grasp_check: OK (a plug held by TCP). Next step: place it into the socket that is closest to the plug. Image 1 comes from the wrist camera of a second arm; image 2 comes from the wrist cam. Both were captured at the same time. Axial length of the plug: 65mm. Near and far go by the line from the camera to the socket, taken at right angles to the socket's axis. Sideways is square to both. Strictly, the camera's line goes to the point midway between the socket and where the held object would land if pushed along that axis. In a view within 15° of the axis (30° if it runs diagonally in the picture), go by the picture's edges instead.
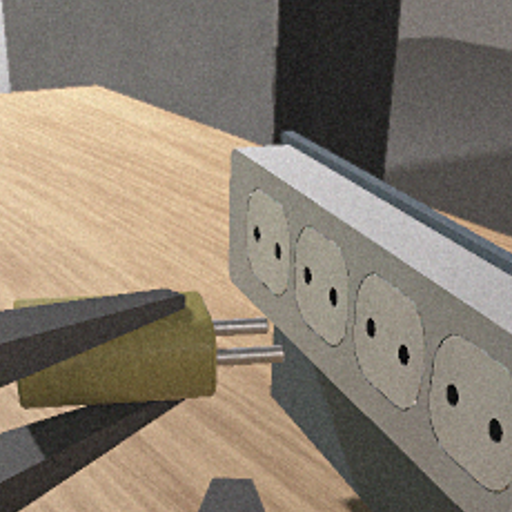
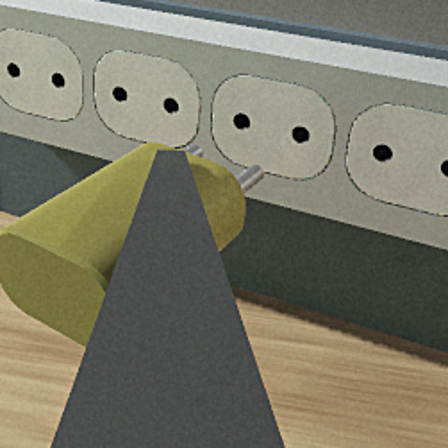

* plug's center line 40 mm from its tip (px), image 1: (120,347)
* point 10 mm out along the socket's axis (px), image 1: (353,345)
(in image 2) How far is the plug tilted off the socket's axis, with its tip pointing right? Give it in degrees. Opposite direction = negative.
8.3
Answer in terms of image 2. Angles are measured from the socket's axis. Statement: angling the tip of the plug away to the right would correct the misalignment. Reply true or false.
false
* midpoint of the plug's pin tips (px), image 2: (226,160)
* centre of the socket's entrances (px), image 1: (386,341)
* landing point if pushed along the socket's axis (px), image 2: (266,115)
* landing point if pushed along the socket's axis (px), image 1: (385,325)
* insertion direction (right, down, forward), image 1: [0.93, -0.17, 0.33]
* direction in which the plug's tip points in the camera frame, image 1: [0.98, -0.08, 0.19]
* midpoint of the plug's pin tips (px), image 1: (275,339)
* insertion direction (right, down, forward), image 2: [0.41, -0.38, 0.83]
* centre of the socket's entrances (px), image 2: (270,128)
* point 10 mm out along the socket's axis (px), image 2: (259,141)
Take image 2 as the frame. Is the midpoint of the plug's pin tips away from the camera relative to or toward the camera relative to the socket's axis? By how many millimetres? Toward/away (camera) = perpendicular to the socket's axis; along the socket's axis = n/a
toward, 2.4 mm
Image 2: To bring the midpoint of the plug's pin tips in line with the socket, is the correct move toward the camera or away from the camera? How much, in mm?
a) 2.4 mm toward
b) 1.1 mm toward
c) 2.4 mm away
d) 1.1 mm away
c
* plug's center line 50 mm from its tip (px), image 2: (102,252)
